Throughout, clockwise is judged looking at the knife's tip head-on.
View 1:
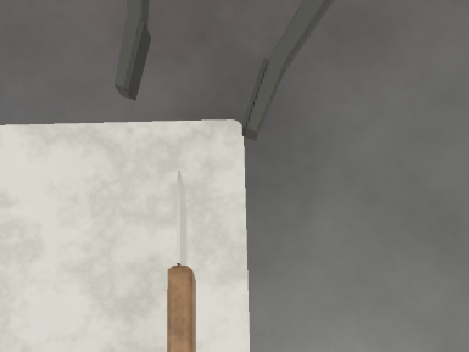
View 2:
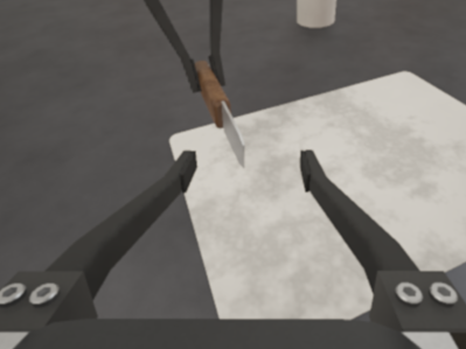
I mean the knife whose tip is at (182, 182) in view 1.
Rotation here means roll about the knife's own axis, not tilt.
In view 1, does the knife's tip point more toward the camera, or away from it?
Away

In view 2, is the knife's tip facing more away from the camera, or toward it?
Toward

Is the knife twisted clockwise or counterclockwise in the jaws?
Clockwise
